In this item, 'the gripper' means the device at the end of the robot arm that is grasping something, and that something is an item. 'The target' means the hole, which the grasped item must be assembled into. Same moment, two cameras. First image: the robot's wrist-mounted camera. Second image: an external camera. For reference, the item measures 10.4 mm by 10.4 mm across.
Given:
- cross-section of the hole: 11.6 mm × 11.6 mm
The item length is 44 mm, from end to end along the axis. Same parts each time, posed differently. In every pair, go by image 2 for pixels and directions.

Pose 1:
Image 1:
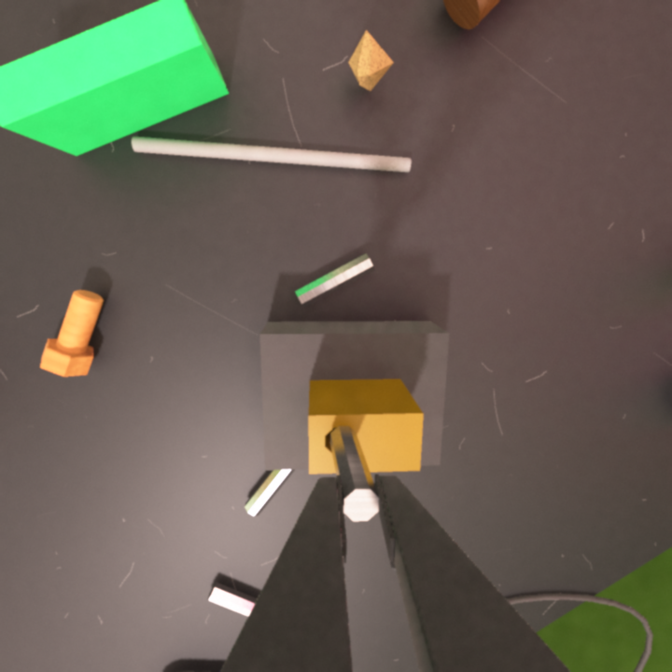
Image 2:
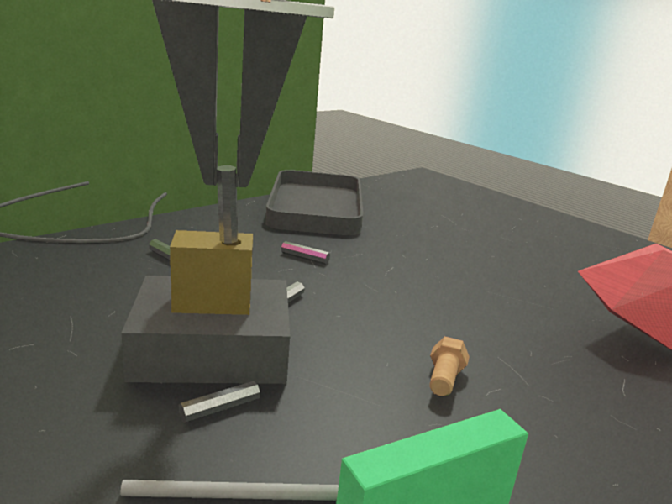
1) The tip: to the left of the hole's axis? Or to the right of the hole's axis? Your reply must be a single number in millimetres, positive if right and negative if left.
-1.4
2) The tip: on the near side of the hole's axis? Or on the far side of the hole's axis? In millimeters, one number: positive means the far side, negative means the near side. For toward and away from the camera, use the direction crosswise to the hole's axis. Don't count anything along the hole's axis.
-2.5
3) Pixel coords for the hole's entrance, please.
[231, 241]

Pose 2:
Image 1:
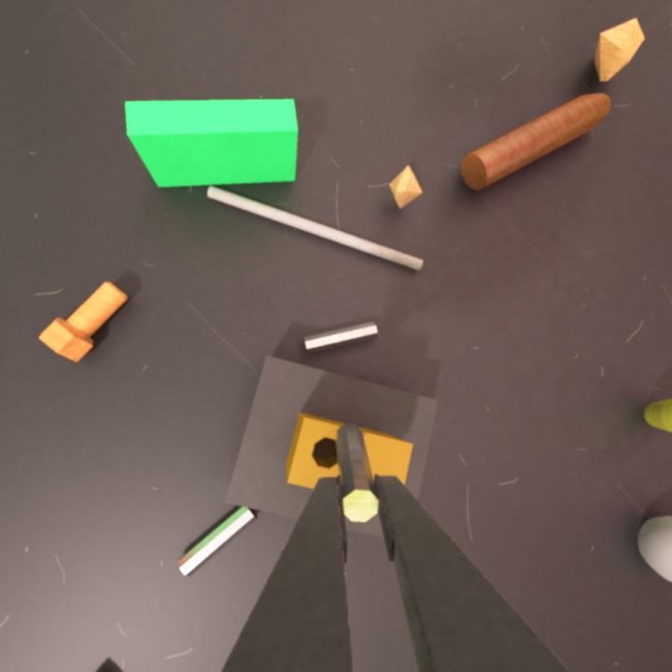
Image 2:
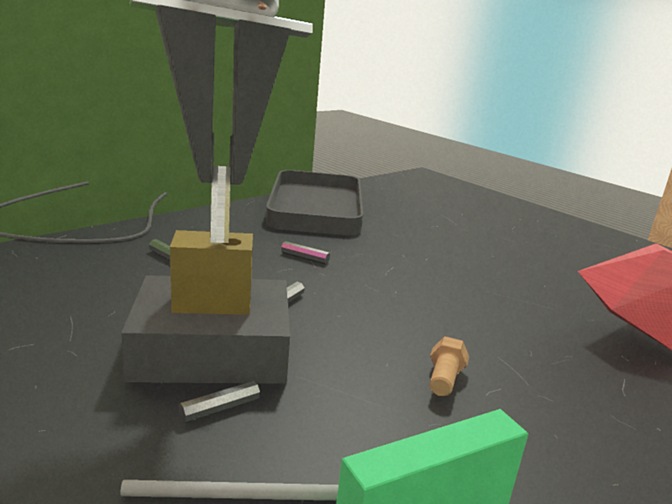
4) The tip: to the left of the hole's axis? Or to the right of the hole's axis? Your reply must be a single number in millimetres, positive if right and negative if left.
-7.1
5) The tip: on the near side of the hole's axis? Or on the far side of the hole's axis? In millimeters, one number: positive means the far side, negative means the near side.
-8.3
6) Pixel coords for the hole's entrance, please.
[231, 241]

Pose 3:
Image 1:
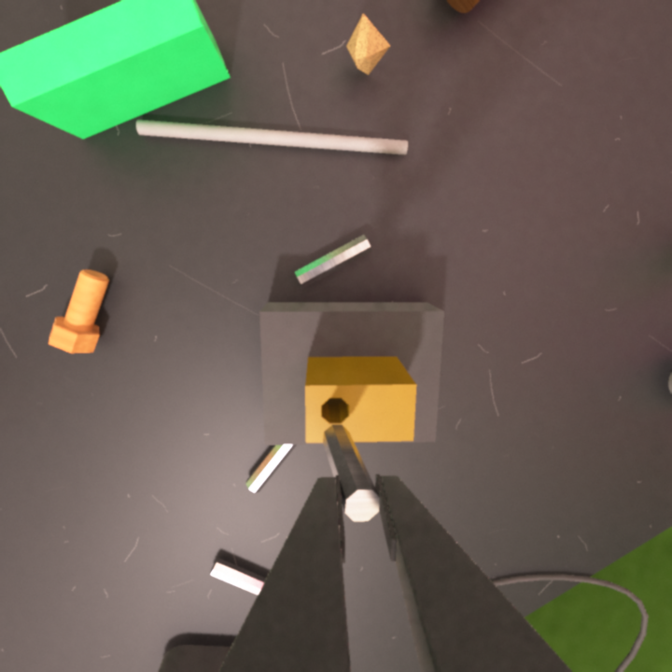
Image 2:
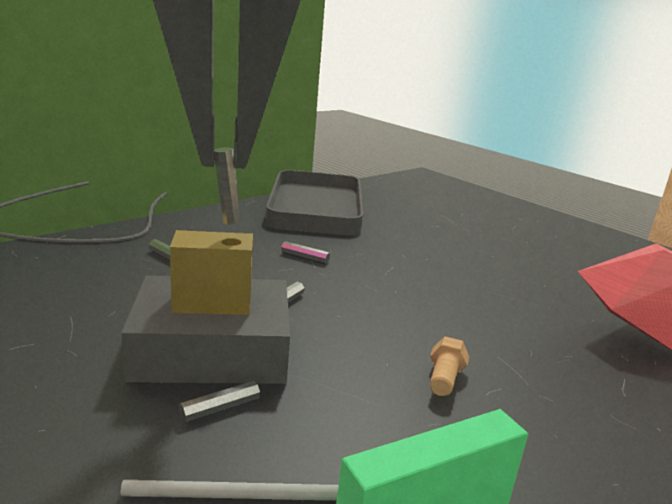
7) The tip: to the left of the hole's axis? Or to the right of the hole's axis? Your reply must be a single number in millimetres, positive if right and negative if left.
0.4
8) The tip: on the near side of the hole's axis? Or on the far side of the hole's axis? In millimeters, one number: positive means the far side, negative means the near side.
6.4
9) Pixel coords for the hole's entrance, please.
[231, 241]
